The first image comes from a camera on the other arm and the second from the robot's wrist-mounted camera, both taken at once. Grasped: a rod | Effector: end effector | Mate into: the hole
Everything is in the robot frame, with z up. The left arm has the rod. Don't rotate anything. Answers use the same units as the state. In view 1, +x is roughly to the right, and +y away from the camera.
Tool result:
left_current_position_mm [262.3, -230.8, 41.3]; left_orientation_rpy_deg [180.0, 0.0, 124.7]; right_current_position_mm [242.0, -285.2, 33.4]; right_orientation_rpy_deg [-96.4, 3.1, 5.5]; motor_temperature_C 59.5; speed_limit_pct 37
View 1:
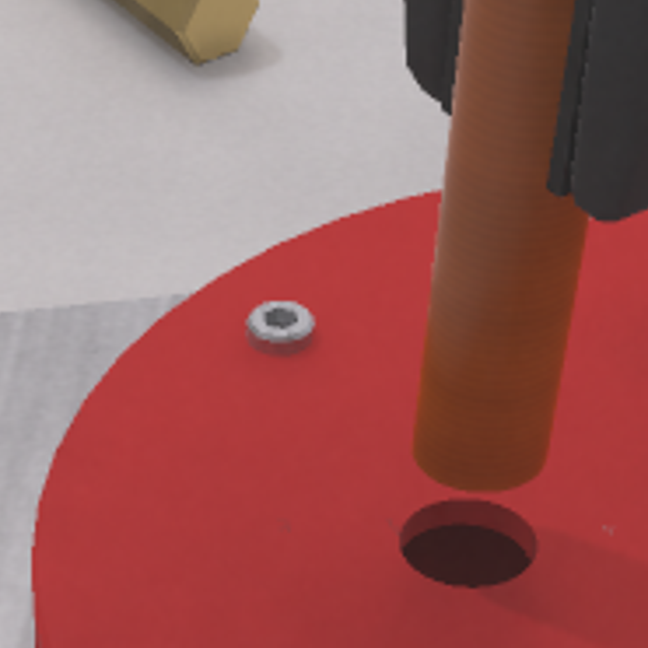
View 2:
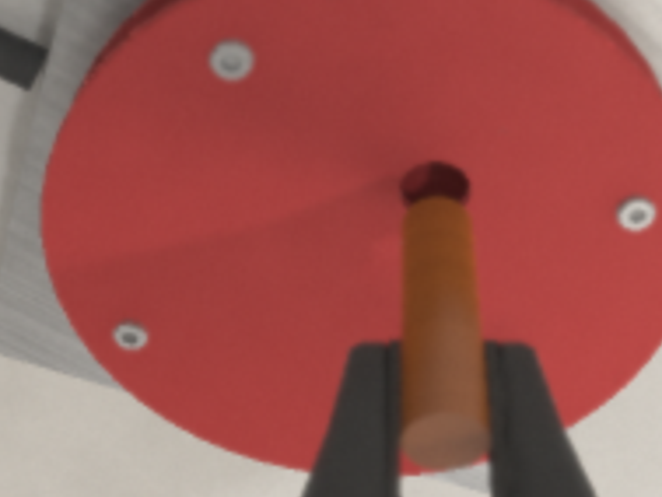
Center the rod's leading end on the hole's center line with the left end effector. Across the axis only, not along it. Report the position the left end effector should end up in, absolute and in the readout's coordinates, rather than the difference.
[262.4, -230.7, 41.3]
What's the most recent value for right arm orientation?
[-96.4, 3.1, 5.5]
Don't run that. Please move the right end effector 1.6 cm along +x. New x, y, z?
[258.0, -285.2, 33.4]
